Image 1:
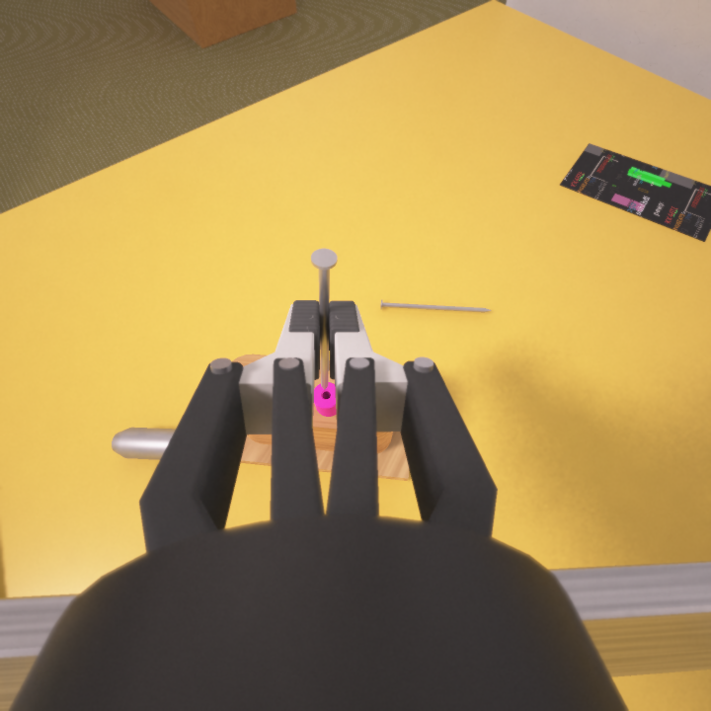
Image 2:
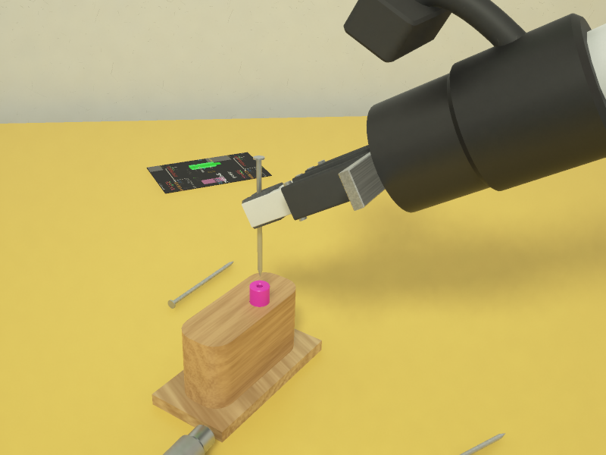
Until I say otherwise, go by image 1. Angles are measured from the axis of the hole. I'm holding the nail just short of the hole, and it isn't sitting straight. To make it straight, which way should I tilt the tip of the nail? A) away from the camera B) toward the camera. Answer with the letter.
A
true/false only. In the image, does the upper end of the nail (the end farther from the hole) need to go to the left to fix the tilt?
true
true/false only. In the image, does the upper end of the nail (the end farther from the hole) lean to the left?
false
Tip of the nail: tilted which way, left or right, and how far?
7° to the left
